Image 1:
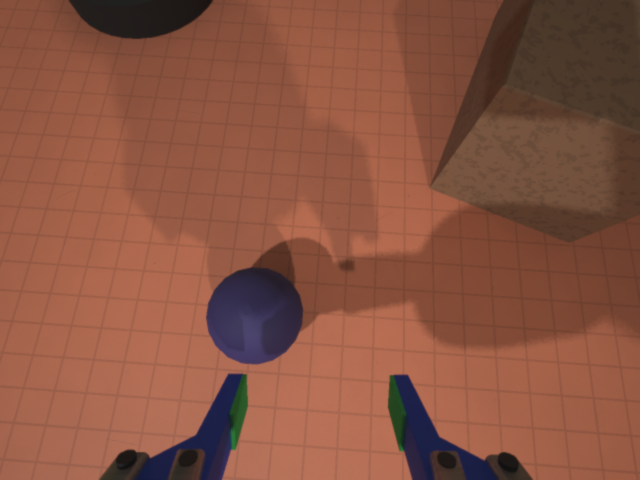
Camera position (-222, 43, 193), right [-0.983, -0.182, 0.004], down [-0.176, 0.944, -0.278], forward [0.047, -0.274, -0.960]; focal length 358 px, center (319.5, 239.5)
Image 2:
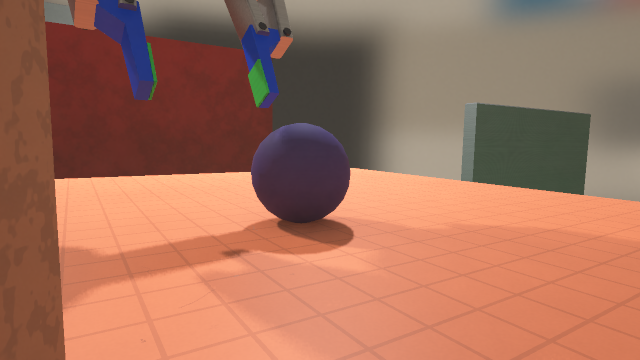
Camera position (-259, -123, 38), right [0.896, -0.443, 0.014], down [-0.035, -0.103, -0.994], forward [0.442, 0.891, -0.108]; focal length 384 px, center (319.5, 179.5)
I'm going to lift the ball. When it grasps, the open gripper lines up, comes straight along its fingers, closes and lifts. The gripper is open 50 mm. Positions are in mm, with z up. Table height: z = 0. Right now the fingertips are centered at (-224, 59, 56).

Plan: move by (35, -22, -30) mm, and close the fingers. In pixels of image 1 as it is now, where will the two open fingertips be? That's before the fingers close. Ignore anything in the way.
(197, 315) and (306, 316)

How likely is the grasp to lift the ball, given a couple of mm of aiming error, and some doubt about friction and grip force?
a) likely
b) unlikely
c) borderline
a
